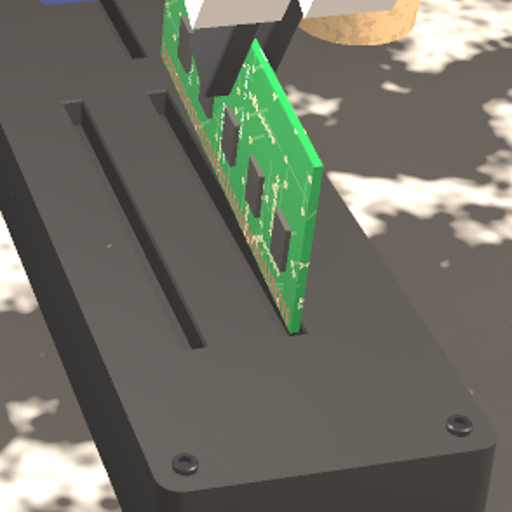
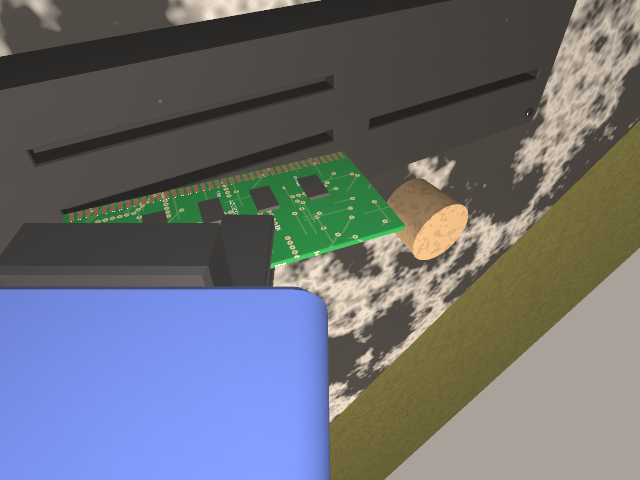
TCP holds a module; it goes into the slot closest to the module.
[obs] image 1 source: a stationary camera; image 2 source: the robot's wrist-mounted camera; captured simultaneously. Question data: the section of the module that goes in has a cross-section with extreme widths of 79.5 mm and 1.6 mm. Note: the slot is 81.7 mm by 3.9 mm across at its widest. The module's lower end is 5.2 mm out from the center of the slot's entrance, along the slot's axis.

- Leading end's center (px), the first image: [224, 183]
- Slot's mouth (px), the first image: [219, 201]
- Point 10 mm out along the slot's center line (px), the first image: [222, 157]
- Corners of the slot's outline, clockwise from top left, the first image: [147, 92], [165, 90], [305, 332], [283, 335]
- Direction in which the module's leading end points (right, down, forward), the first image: [0.02, 0.79, 0.61]
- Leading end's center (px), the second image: [215, 182]
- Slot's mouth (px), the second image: [214, 171]
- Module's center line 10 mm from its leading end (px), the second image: [223, 201]
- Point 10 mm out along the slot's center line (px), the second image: [226, 189]
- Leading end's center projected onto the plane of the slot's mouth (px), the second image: [209, 173]
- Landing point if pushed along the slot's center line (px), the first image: [222, 206]
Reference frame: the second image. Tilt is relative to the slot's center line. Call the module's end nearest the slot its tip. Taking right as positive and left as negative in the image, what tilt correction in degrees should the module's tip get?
-7°
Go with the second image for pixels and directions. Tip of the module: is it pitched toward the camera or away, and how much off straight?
Away, 3°
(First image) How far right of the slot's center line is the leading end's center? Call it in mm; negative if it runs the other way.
0.6
